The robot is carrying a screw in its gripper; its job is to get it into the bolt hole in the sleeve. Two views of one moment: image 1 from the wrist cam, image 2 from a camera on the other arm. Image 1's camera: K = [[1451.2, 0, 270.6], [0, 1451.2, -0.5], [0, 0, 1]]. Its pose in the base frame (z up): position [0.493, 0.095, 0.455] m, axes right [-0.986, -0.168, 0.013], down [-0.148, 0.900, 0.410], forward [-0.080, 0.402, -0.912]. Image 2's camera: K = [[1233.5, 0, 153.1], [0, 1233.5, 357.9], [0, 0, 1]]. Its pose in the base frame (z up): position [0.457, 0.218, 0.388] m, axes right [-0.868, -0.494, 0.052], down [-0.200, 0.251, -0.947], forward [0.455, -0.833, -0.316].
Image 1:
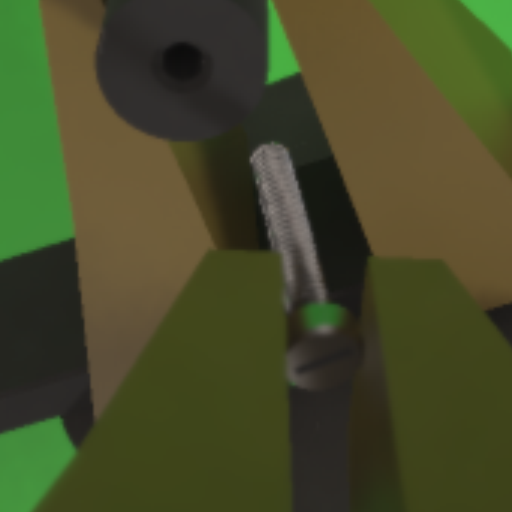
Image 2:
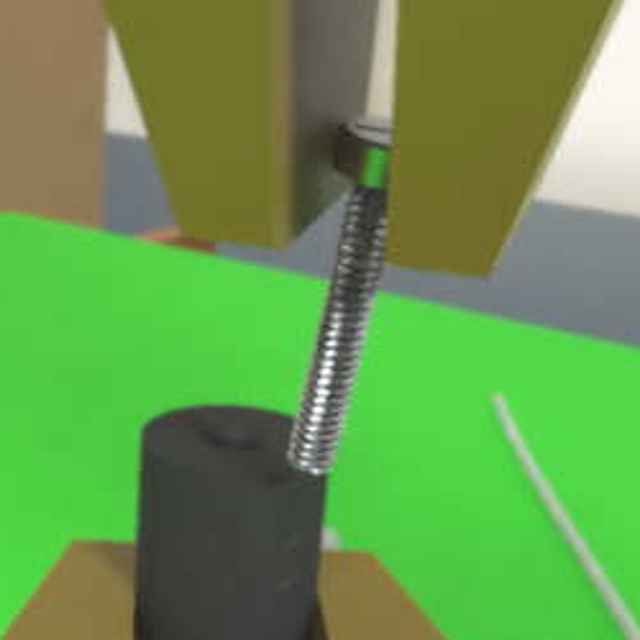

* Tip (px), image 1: (270, 157)
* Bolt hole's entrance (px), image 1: (182, 65)
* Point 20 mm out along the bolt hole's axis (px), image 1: (166, 208)
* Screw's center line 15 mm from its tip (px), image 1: (304, 291)
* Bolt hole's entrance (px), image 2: (235, 437)
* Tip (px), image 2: (309, 461)
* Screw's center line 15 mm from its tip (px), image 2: (363, 242)
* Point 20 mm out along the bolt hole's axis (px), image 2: (256, 150)
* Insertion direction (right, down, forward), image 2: [-0.05, 0.95, 0.31]
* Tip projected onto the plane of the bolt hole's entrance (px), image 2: (306, 492)
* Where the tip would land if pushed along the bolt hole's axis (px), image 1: (269, 143)

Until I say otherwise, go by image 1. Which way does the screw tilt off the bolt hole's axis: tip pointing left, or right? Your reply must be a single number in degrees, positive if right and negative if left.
-9

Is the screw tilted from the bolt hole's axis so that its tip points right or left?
Left

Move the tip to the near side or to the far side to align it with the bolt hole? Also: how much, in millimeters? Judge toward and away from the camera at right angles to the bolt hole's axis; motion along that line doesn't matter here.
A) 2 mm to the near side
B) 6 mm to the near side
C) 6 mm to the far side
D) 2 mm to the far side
B

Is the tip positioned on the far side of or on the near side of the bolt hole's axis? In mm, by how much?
6 mm to the far side

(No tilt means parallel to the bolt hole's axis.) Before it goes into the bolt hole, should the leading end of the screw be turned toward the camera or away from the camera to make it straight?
away

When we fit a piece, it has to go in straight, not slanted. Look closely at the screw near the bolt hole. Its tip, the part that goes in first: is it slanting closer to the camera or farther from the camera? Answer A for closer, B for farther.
A

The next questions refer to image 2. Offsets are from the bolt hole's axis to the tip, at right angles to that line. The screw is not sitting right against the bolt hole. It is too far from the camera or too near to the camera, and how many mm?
Too near to the camera, by 8 mm.
